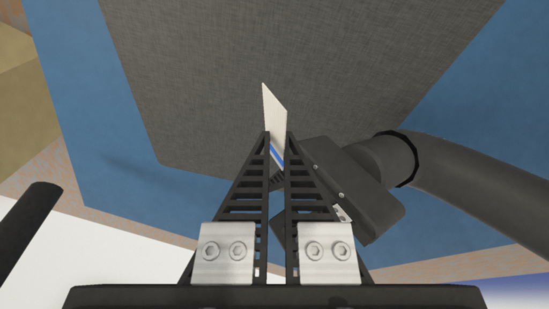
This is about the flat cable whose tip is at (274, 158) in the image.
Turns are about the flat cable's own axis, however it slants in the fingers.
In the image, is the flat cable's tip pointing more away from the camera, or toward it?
Away
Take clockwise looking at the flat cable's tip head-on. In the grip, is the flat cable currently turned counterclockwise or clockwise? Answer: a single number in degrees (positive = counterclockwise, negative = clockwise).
-32
